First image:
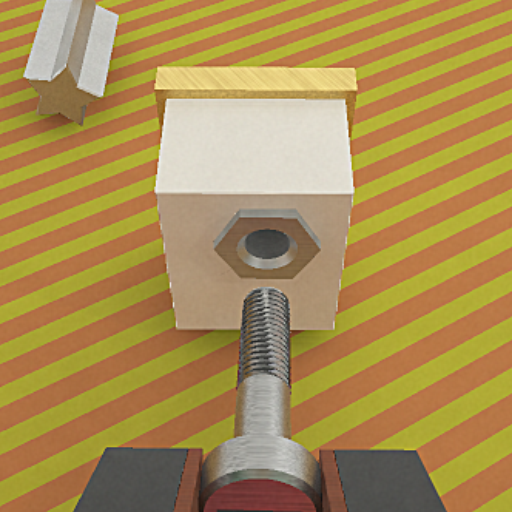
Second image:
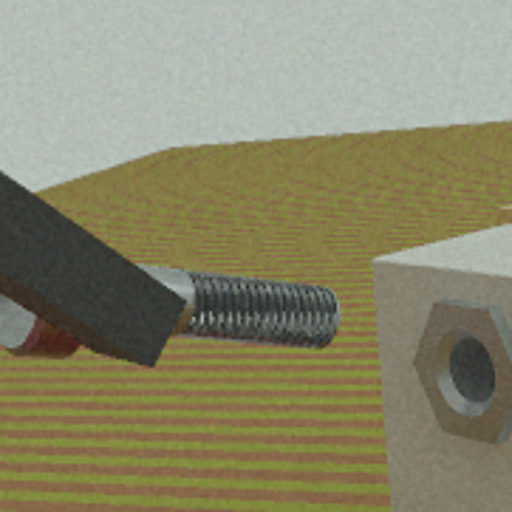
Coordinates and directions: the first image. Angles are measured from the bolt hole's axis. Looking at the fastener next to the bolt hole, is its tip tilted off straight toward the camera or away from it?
Its tip is tilted off away from the camera.
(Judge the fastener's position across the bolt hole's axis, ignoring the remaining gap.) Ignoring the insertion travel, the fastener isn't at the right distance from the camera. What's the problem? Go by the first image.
It's too close to the camera.
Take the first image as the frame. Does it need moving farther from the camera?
Yes.
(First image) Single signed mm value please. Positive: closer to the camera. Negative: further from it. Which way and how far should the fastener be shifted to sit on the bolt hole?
-15.7
